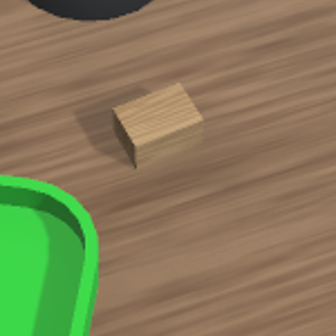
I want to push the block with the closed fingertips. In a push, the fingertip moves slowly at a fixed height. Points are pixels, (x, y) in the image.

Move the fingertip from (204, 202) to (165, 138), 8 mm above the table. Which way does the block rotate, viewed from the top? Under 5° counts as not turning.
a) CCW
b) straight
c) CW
b
